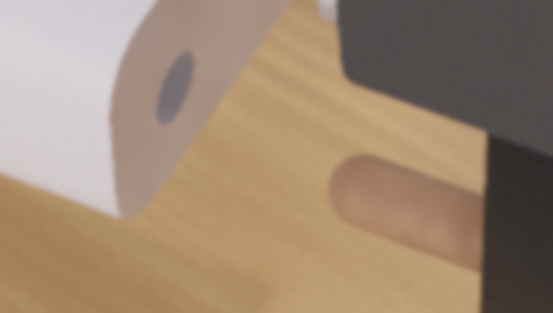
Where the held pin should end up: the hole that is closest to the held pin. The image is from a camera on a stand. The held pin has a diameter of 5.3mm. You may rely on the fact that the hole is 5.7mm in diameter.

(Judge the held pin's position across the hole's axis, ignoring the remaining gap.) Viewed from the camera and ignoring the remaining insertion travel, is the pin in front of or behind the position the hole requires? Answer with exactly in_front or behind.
behind

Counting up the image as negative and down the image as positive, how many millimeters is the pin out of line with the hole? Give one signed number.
+2.2 mm

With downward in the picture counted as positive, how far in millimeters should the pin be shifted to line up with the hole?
-2.2 mm
